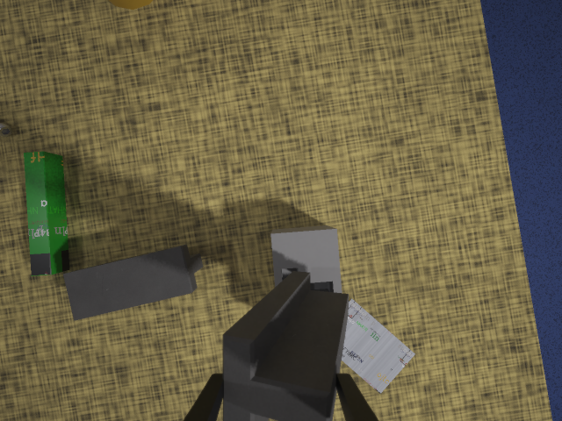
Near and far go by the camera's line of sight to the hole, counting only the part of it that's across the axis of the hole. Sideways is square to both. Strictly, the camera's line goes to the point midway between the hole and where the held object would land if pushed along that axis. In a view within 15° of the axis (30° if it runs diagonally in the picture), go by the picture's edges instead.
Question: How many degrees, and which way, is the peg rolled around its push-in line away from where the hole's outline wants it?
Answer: 4.4° clockwise.

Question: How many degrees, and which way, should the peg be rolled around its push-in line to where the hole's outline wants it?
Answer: 4.4° counterclockwise.

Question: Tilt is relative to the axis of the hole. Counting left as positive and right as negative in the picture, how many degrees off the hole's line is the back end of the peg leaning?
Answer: 17.1°

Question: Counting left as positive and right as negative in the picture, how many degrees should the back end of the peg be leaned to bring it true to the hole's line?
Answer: -17.1°

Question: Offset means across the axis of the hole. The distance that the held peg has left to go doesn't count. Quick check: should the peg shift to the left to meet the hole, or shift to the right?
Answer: It should shift to the left.

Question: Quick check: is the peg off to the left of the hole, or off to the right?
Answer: It's off to the right.
